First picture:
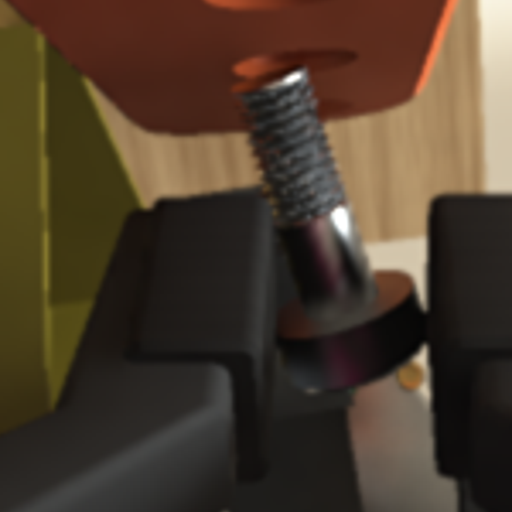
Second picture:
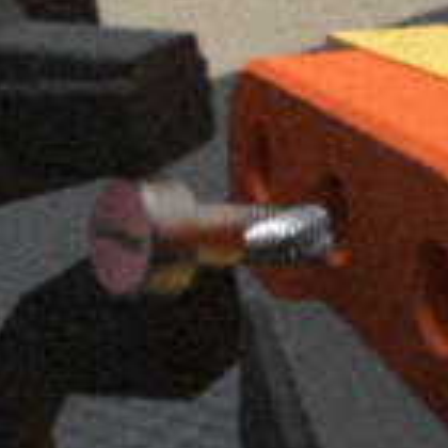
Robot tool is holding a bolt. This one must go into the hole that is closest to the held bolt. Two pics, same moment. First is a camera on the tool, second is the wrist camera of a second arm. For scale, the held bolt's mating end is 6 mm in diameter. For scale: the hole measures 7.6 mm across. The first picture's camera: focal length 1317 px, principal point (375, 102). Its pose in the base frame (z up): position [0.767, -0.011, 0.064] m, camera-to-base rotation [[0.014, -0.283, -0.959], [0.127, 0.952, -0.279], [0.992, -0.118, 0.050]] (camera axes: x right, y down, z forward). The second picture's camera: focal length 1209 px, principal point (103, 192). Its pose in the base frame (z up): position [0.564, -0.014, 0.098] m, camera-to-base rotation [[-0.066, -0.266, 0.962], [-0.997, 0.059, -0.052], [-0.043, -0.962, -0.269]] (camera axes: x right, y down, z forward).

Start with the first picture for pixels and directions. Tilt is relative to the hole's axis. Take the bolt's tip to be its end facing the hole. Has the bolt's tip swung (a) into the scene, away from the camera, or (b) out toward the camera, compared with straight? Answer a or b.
b
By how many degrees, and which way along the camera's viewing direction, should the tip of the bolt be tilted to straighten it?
20° away from the camera
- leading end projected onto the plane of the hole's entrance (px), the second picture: (324, 233)
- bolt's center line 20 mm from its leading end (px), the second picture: (143, 235)
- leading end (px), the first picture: (267, 77)
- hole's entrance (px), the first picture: (295, 63)
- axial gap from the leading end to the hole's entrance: 1 mm
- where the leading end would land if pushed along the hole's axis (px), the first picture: (265, 61)
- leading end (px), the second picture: (312, 234)
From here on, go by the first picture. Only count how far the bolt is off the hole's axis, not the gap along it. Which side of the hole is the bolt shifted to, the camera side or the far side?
The camera side, 2 mm.
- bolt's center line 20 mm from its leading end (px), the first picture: (350, 327)
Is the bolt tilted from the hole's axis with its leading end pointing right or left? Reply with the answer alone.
left
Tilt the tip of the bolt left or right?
Right
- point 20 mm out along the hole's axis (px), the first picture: (328, 336)
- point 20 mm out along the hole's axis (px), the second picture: (128, 238)
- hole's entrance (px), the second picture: (332, 217)
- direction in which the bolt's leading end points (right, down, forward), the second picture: [0.85, 0.01, 0.53]
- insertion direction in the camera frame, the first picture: [-0.12, -0.98, 0.16]
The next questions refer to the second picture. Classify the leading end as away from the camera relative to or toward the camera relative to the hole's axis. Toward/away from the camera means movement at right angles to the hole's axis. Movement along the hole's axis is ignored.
away
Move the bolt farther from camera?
No
